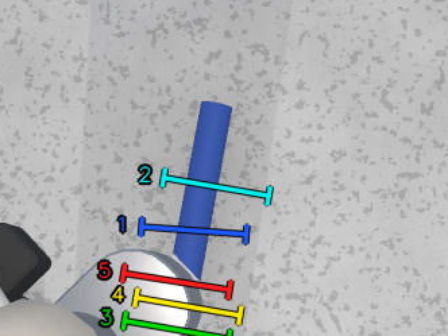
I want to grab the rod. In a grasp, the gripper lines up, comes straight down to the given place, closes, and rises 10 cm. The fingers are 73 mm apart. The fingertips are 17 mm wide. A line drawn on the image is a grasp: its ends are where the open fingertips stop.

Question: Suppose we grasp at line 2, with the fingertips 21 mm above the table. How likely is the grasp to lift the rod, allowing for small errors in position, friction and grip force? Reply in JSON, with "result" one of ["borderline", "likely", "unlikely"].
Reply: {"result": "unlikely"}
